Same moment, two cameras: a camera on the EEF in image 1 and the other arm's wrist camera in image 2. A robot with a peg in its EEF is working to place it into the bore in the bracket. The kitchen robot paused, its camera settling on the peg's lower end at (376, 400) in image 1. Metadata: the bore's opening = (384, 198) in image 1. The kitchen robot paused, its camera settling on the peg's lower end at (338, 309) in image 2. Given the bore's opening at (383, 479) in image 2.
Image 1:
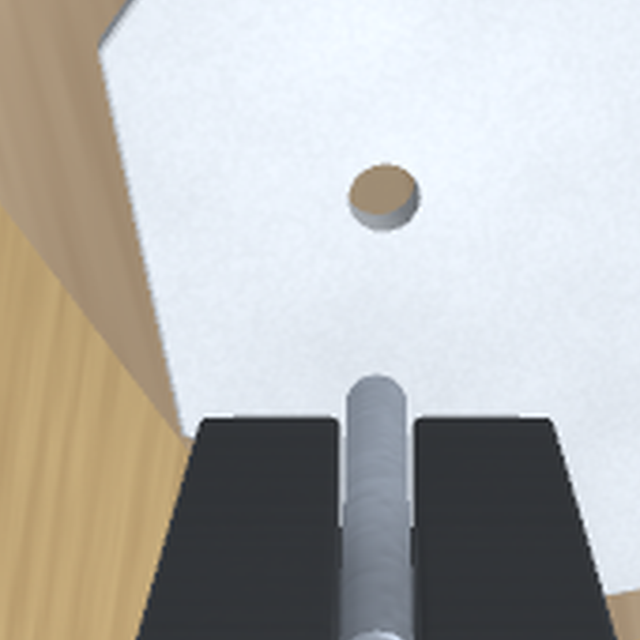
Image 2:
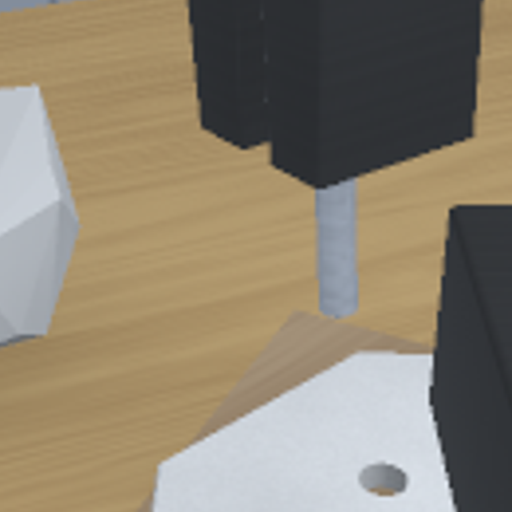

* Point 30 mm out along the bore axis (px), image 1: (427, 336)
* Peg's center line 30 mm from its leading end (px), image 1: (376, 605)
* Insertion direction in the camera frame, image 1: [-0.11, -0.53, 0.84]
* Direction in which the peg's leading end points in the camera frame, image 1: [0.00, -0.53, 0.85]
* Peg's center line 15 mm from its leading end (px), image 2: (335, 200)
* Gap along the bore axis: 28.3 mm
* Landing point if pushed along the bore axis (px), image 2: (329, 480)
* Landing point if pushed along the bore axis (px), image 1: (343, 262)

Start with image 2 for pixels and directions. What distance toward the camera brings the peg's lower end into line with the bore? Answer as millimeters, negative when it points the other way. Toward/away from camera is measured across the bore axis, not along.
-1.2

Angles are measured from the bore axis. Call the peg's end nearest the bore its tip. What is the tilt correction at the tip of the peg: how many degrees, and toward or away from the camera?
5° away from the camera

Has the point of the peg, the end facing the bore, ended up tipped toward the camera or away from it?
Toward the camera

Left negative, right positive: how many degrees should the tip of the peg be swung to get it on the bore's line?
-4°
